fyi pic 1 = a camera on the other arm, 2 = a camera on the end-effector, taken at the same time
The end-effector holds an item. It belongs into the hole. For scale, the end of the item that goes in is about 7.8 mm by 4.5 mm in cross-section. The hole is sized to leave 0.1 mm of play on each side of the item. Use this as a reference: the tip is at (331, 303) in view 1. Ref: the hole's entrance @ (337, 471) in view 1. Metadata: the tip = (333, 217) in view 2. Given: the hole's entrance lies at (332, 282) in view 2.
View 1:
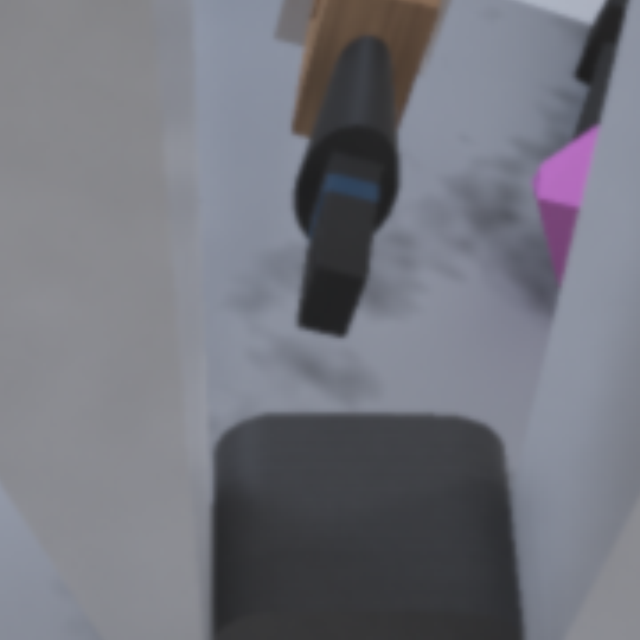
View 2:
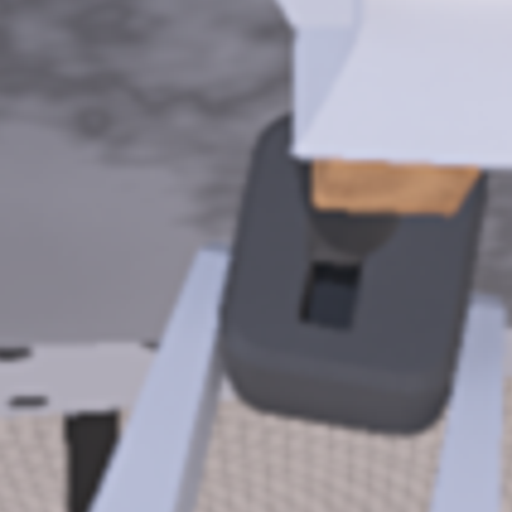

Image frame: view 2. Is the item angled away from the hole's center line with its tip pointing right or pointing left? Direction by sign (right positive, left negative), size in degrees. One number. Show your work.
Tip at (333, 217)
30 mm back along its center line: (388, 86)
If it were straight, that would be at (335, 75)
The difference has a component of 53.7 px right
At about 14.38 px/mm, that's 53.7 / 14.38 = 3.7 mm
Its back end leans asin(3.7 / 30) = 7° that way, so its tip points left
Answer: -7
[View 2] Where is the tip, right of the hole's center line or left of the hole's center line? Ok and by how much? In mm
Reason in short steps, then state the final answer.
Tip at (333, 217), hole at (332, 282)
Gap along the axis ≈ 17.7 mm
Pushed straight in, it lands at (332, 282)
Its miss has a component of 0.3 px left
Scale that way ≈ 11.18 px/mm
Offset = 0.3 / 11.18 = 0.0 mm
Answer: 0.0 mm
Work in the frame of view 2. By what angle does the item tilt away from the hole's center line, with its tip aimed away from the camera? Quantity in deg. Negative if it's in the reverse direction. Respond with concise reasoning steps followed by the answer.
Tip at (333, 217)
30 mm back along its center line: (388, 86)
If it were straight, that would be at (335, 75)
The difference has a component of 8.7 px toward the camera
At about 13.28 px/mm, that's 8.7 / 13.28 = 0.7 mm
Its back end leans asin(0.7 / 30) = 1° that way, so its tip points away from the camera
Answer: 1
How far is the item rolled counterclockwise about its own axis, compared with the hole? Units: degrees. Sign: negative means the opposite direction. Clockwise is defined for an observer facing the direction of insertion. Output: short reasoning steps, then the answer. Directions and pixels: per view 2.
Across its tip, its midline runs from (305, 216) to (360, 218)
Matched to the hole, that would run from (306, 211) to (360, 223)
So it's rolled about 10° counterclockwise
Answer: 10
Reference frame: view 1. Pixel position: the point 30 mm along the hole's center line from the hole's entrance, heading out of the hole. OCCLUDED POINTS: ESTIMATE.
(327, 199)
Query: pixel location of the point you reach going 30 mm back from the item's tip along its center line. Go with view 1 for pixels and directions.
(362, 67)
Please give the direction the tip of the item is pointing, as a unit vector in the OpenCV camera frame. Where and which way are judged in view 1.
[-0.12, 0.85, -0.51]
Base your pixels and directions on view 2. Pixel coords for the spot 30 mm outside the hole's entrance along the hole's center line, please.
(334, 164)
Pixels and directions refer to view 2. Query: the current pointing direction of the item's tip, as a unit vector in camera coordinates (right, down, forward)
[-0.16, 0.39, 0.91]
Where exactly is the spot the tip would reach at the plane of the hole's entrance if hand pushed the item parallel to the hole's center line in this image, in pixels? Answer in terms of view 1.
(337, 471)
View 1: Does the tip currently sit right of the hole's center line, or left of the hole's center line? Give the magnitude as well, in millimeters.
0.0 mm
